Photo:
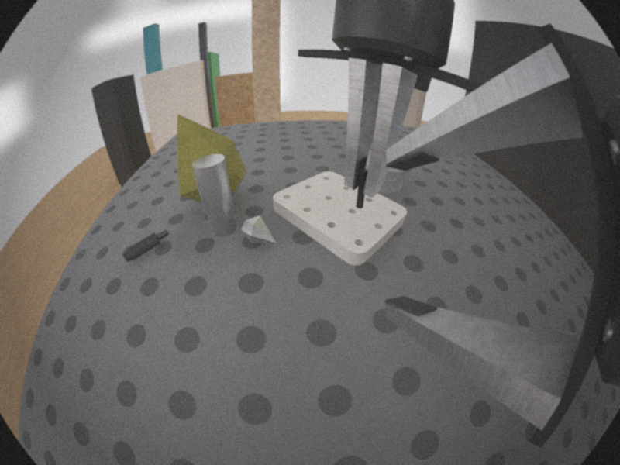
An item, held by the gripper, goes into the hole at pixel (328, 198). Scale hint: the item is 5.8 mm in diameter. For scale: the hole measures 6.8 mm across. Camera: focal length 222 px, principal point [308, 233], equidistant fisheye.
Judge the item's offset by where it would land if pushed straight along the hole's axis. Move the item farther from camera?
Yes

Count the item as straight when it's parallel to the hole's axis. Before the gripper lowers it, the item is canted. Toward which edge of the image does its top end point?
Left

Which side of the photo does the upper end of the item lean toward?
The left.

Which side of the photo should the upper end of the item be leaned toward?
The right.

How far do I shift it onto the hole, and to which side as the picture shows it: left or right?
26.8 mm to the left

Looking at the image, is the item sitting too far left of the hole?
No
